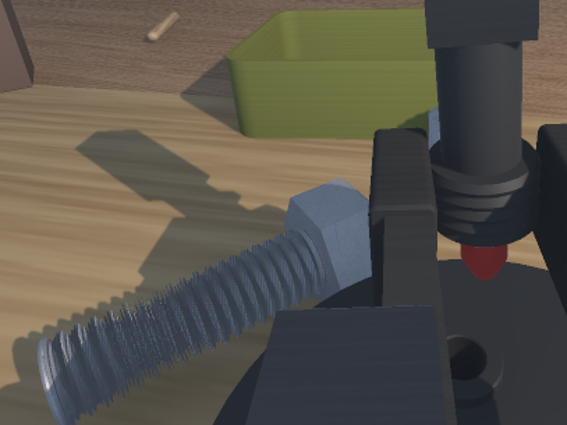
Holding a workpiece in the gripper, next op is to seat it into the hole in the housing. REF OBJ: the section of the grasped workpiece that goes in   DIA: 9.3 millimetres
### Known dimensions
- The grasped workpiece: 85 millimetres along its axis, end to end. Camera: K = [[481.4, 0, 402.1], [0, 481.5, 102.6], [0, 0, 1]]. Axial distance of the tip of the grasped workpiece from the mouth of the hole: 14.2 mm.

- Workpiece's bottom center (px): (484, 271)
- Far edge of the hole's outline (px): (462, 336)
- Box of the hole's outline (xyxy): [436, 336, 485, 378]
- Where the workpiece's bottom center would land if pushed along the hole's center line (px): (481, 321)

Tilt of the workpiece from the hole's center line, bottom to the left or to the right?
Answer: Right
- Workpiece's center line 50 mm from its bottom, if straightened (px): (499, 35)

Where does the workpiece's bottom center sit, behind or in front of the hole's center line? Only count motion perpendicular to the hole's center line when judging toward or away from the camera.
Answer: Behind

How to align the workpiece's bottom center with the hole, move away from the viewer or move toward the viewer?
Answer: Toward

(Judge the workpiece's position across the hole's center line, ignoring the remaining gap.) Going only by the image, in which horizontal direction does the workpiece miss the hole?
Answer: Rightward
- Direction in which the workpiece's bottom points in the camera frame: [0.09, 0.91, 0.41]
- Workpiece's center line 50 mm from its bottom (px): (477, 36)
